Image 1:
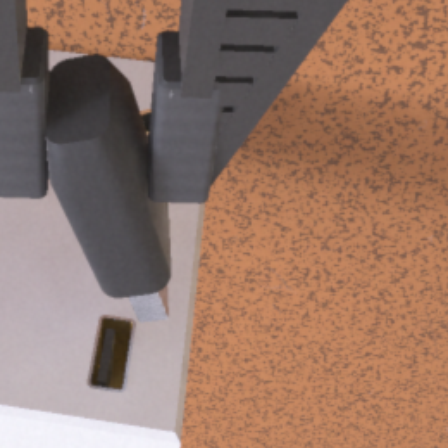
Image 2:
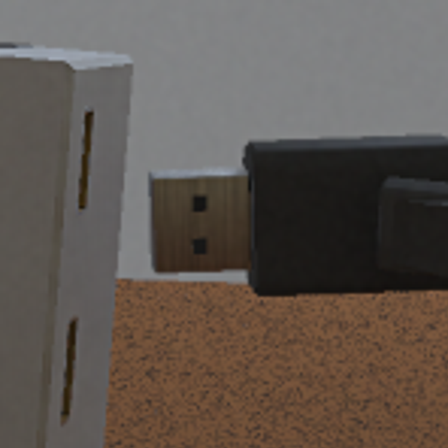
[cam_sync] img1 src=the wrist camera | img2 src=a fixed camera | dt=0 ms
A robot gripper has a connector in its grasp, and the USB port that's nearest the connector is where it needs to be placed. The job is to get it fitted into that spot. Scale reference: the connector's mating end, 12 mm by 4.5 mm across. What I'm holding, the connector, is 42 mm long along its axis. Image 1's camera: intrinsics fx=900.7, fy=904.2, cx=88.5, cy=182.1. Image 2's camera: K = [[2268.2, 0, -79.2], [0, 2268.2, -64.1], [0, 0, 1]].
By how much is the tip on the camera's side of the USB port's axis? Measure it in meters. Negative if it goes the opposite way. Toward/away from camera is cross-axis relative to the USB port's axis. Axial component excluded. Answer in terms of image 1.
-0.0059

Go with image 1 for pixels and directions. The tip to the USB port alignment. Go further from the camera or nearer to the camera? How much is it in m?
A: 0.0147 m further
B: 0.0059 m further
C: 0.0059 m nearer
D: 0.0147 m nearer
C

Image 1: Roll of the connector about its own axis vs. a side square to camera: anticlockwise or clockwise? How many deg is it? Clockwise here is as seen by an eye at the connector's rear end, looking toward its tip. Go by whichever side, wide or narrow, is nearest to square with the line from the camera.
Clockwise, 17°

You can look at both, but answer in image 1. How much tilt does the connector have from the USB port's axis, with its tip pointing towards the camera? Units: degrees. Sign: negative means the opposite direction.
-6

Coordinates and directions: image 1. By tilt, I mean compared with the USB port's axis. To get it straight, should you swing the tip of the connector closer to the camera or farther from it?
closer

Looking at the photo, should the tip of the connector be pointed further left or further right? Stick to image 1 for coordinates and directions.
It should be pointed further left.

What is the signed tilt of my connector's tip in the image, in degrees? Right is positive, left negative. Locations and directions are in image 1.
15°

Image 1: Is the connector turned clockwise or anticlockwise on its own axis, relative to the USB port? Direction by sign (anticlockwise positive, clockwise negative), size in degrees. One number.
8
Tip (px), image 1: [153, 286]
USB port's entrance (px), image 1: [112, 352]
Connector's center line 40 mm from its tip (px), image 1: [82, 108]
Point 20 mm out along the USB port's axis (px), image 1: [116, 272]
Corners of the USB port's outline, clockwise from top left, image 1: [102, 317], [133, 321], [122, 390], [89, 385]
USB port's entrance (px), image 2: [85, 161]
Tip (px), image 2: [151, 222]
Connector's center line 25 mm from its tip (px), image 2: [355, 214]
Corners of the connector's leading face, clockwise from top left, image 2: [148, 170], [151, 177], [154, 274], [150, 265]
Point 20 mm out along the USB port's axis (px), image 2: [244, 177]
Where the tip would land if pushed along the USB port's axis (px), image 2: [73, 213]
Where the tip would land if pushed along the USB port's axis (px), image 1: [149, 324]

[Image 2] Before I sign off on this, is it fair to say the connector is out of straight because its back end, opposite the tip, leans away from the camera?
Yes

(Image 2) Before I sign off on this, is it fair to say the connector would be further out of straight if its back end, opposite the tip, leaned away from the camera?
Yes
